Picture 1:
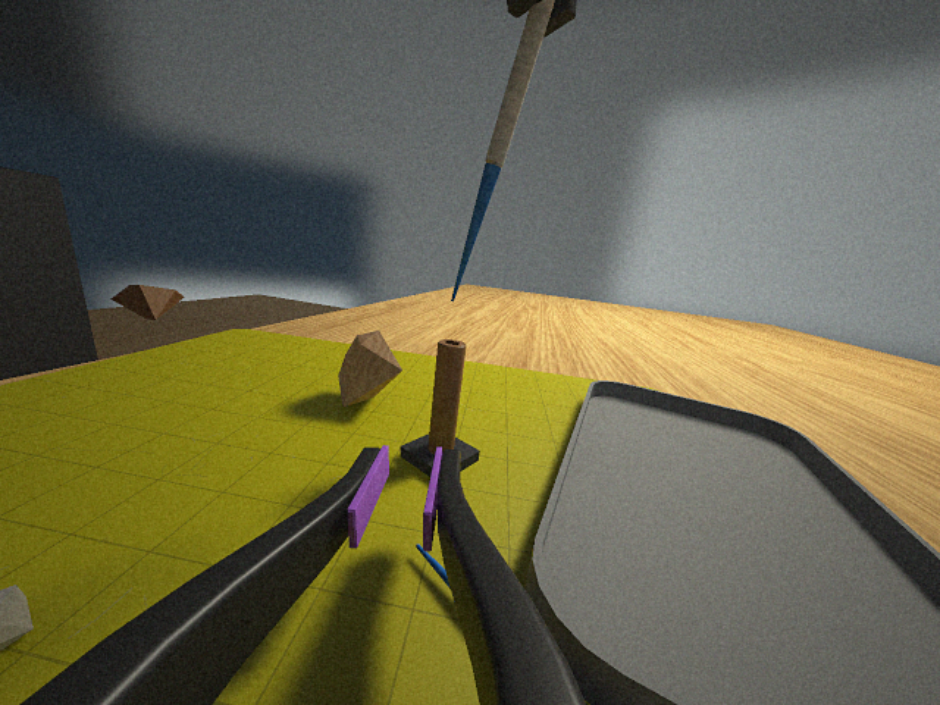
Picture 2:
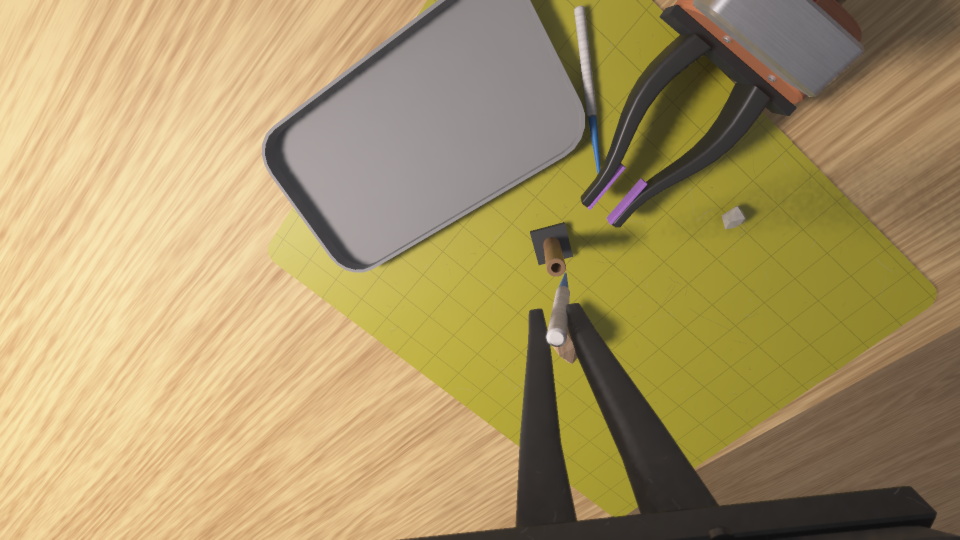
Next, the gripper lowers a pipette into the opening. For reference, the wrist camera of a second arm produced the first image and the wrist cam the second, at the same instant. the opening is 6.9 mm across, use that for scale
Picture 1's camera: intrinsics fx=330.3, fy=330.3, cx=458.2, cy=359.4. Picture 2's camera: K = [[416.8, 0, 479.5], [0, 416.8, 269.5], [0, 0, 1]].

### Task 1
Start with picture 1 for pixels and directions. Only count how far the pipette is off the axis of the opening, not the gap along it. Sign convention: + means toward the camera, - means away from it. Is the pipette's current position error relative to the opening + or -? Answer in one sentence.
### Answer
The error is +.
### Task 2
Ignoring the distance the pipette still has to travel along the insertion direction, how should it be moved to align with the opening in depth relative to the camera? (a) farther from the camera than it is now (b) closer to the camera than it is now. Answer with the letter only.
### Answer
a
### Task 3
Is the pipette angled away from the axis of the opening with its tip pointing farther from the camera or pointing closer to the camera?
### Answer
farther
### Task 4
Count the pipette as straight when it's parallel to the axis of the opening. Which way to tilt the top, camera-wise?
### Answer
Away from the camera.
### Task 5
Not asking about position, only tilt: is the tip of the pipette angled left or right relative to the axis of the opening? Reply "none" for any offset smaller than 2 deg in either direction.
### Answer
left
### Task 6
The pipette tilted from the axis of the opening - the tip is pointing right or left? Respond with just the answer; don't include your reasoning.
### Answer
left
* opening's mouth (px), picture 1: (452, 342)
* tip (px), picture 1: (452, 301)
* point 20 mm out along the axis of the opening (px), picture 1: (457, 297)
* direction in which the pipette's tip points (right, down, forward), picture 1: [-0.29, 0.89, 0.35]
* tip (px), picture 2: (565, 273)
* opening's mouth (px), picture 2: (556, 267)
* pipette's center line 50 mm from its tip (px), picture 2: (563, 292)
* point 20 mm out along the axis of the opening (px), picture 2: (558, 278)
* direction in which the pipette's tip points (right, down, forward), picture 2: [0.22, -0.18, 0.96]
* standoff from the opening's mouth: 18.7 mm
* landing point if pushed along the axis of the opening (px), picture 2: (563, 263)
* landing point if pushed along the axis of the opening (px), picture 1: (447, 345)
